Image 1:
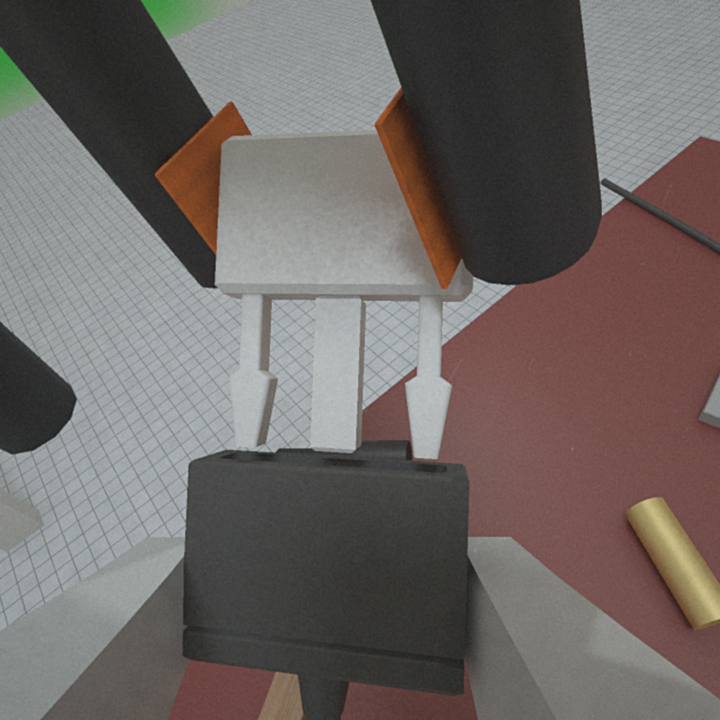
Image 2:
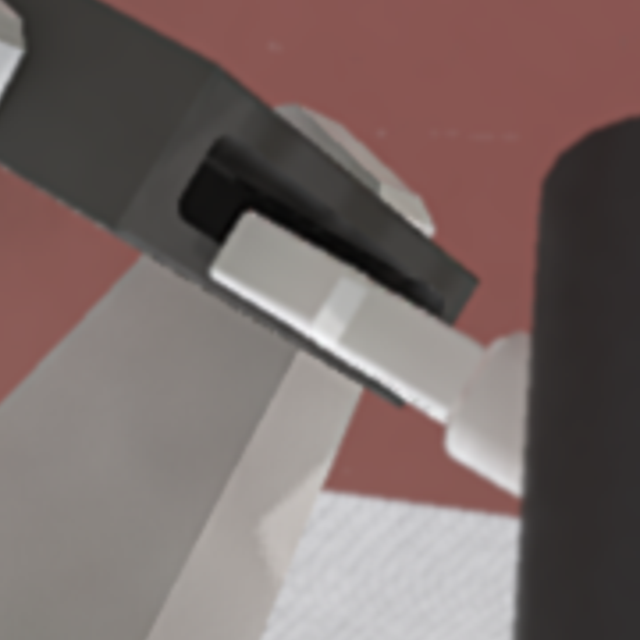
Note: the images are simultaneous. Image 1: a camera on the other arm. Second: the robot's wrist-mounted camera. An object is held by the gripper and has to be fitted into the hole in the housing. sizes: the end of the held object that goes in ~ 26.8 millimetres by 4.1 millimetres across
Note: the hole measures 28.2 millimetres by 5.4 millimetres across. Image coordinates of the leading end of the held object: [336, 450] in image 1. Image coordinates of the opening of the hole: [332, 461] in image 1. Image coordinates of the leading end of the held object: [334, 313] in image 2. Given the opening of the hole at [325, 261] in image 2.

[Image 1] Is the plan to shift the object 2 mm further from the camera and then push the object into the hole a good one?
Yes. It's already straight, so go ahead.

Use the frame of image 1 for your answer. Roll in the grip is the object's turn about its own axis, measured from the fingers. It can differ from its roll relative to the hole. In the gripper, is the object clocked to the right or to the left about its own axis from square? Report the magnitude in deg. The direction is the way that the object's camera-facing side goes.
right, 25.4 deg
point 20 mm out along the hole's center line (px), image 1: [338, 302]
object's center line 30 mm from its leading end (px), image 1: [345, 202]
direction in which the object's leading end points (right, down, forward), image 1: [-0.04, 1.00, -0.03]
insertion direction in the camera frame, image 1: [-0.04, 1.00, -0.03]
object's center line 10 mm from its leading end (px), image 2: [461, 388]
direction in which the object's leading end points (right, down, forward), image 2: [-0.80, -0.47, 0.37]
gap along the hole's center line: 2 mm
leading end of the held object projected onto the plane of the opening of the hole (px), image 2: [312, 300]
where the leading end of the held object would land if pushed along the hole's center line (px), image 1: [335, 465]

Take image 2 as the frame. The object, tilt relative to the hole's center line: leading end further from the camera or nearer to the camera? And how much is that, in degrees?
nearer, 0.1 deg

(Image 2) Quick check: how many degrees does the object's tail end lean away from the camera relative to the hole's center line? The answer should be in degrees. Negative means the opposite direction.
0.1
